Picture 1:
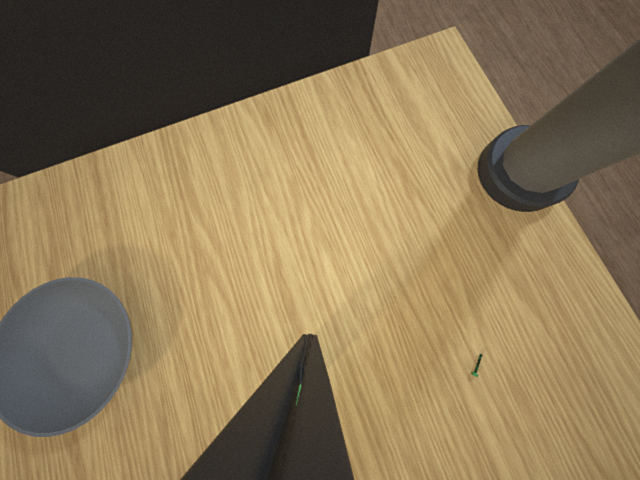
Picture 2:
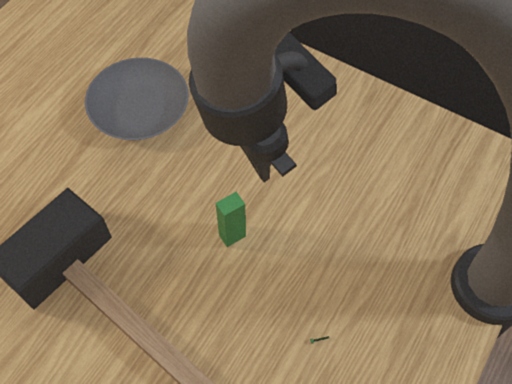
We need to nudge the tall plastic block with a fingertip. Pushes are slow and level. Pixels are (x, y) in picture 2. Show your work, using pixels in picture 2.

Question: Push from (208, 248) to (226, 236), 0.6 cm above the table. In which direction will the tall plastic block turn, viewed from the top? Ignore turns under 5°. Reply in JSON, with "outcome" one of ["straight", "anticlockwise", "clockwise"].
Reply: Center of mass: (231, 220)
The line of the push goes through the center of mass.
That leaves almost no lever to turn it.
Answer: {"outcome": "straight"}
